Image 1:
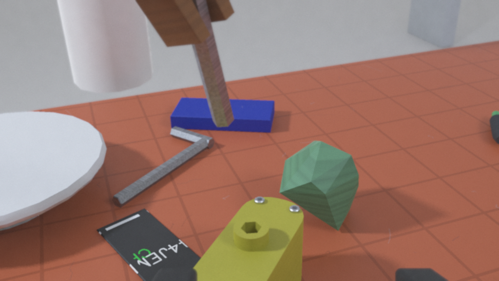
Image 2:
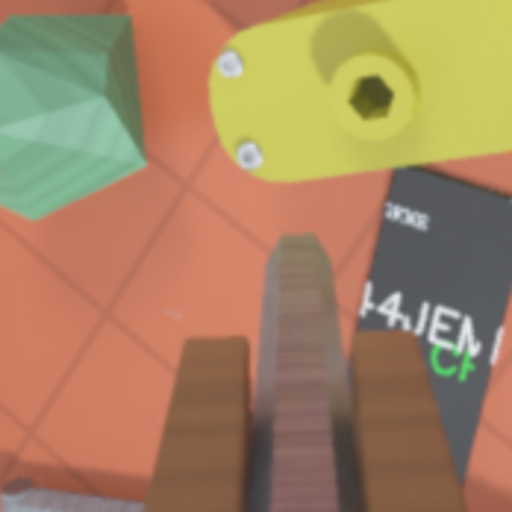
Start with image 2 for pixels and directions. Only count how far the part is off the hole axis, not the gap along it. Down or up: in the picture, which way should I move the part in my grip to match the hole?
up
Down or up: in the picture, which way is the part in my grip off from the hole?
down
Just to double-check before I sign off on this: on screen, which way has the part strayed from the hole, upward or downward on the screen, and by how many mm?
Downward, 10 mm
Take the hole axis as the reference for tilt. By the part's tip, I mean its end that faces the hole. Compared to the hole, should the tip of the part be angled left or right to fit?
Right.
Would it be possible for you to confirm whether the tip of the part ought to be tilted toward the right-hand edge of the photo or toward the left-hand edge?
It ought to be tilted toward the right-hand edge.
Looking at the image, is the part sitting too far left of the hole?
No
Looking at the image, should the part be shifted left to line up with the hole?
Yes
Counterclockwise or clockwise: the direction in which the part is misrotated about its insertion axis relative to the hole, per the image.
clockwise
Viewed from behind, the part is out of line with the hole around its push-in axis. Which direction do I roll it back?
Counterclockwise
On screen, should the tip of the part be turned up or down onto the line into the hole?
up
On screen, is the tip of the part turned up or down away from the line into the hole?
down
